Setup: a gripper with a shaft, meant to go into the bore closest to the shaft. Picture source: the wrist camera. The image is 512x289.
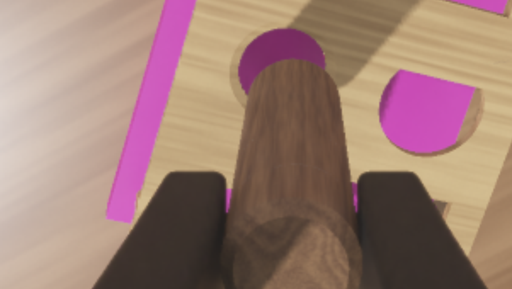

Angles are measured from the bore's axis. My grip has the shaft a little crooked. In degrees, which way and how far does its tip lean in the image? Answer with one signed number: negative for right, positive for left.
-6°
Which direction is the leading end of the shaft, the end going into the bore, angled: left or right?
right
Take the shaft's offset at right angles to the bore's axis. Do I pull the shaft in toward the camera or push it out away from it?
Pull it in toward the camera, 2.3 mm.
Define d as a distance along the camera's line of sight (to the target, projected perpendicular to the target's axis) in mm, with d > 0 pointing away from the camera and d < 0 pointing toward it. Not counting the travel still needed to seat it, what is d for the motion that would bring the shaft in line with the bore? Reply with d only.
-2.3
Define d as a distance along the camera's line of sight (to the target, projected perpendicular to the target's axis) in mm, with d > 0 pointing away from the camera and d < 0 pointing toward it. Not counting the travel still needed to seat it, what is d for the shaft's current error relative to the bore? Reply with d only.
2.3
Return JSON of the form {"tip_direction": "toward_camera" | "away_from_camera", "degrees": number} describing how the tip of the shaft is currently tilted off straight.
{"tip_direction": "away_from_camera", "degrees": 8}
